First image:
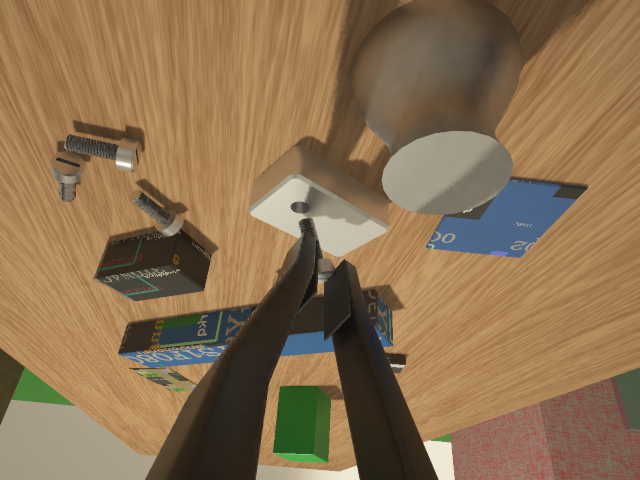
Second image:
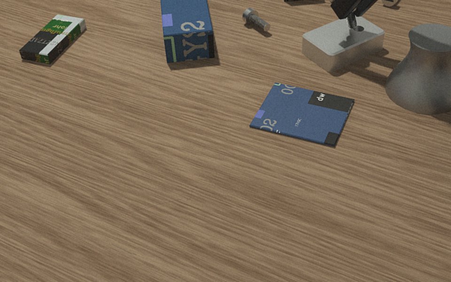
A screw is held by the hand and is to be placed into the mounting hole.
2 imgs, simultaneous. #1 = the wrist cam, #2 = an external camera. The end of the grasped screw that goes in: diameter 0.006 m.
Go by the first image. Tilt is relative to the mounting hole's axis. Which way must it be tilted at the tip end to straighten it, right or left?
right

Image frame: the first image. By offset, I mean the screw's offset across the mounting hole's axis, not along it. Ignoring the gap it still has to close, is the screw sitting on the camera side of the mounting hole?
No

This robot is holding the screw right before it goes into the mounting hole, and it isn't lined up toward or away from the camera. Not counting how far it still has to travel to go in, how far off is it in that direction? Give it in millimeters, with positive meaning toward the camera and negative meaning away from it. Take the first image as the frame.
-3.8 mm

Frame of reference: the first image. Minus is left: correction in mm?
-2.4 mm

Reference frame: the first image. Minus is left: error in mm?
2.4 mm

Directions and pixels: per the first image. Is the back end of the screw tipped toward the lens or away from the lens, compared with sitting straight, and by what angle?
Away from the lens, 10°

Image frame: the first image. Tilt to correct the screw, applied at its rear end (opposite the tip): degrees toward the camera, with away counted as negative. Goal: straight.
10°
